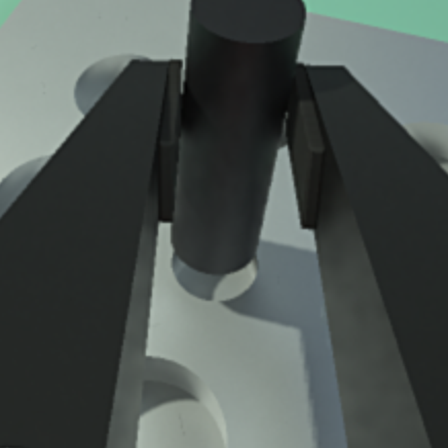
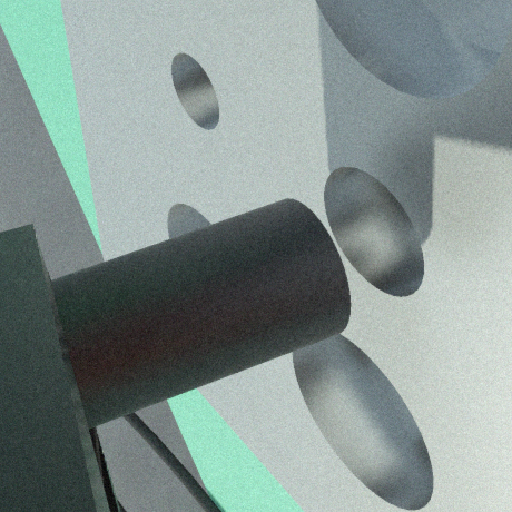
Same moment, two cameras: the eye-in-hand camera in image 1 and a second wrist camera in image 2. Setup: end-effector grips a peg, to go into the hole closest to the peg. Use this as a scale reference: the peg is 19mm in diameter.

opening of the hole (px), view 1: (214, 262)
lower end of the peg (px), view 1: (214, 237)
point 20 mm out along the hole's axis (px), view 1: (213, 213)
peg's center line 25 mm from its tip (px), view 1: (225, 159)
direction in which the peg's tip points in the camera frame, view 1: [-0.02, 0.74, 0.67]
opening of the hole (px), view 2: (371, 232)
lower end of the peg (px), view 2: (308, 266)
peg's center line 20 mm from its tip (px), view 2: (172, 316)
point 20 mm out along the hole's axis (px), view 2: (249, 297)
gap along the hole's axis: 10.6 mm
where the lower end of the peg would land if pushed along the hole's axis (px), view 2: (372, 232)
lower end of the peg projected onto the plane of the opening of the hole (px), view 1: (214, 262)
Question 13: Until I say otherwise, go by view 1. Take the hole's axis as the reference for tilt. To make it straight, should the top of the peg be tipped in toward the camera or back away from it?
It should be tipped 5.5 degrees in toward the camera.
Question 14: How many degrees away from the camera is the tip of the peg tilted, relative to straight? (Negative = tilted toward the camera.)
-5.5°
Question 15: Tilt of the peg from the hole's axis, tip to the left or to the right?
left
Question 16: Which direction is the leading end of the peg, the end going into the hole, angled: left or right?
left
